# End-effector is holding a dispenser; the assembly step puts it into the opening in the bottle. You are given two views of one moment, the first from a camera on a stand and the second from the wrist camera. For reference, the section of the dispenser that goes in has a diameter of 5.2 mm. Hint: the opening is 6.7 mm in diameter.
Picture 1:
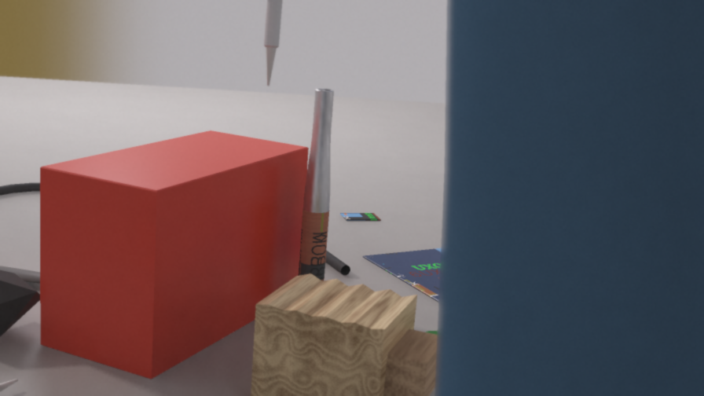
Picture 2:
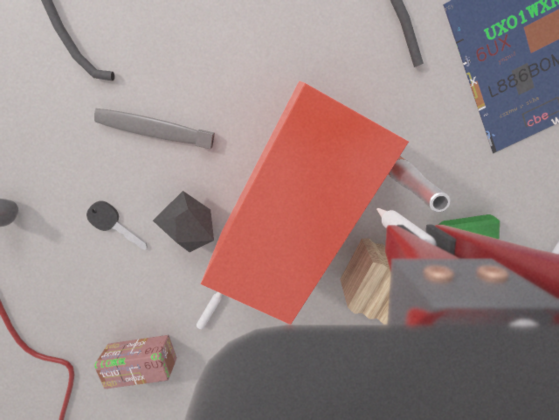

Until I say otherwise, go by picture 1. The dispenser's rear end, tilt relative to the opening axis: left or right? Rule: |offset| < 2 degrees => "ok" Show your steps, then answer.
Tip at [268, 85]
30 mm back along its center line: [273, 23]
If it were straight, that would be at [271, 23]
The difference has a component of 1.0 px right
At about 2.08 px/mm, that's 1.0 / 2.08 = 0.5 mm
Its rear end leans asin(0.5 / 30) = 1° that way, so its tip points left
=> ok
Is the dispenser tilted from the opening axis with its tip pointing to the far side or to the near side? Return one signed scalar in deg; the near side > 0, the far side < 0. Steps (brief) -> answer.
If it were straight, the dispenser would be seen about 83° from end-on
It's seen about 90° from end-on
Its rear end leans 90 - 83 = 7° to the far side, so its tip points to the near side
=> 7
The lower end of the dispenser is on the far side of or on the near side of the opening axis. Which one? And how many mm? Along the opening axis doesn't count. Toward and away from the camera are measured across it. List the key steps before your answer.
Picture 1: tip at [268, 85], opening at [324, 89]
Picture 2: tip at [378, 209], opening at [440, 202]
Let g be the gap along the axis, d the offset away from picture 1's camera, and s the offset to the right in picture 1
s ≈ -27.7 mm
In picture 1 it looks -0.2 mm out along the axis: 0.99 g + 0.13 d = -0.2
In picture 2 it looks 19.3 mm across the axis (down is positive): -0.79 d - 0.62 s = 19.3
Solving: g = 0.2 mm, d = -2.7 mm
=> 2.7 mm to the near side
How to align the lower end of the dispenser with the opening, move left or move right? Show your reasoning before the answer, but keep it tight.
Tip at [268, 85], opening at [324, 89]
Gap along the axis ≈ 0.2 mm
Pushed straight in, it lands at [268, 86]
Its miss has a component of 56.6 px left
Scale that way ≈ 2.04 px/mm
Offset = 56.6 / 2.04 = 27.7 mm
=> right
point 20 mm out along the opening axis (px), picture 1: [327, 48]
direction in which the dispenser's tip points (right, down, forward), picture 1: [-0.09, 0.99, 0.11]
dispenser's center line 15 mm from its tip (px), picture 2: [387, 216]
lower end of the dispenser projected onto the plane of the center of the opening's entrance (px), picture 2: [378, 209]
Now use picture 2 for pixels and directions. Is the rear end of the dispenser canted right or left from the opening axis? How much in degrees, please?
1 degree right
